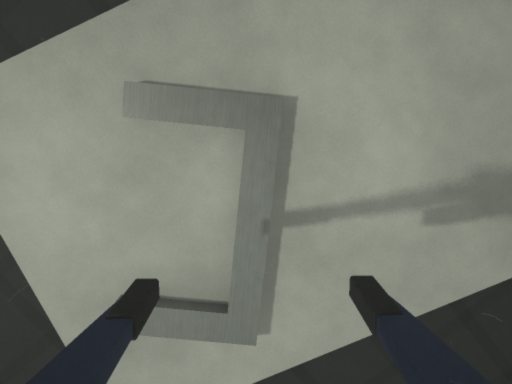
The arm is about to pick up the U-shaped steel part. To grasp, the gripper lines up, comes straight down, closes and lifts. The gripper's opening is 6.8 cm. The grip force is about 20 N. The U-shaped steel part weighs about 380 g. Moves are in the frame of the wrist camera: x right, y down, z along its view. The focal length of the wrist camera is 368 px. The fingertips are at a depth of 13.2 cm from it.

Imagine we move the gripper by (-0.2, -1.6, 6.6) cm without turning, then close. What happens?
It's held firmly, and lifts cleanly.
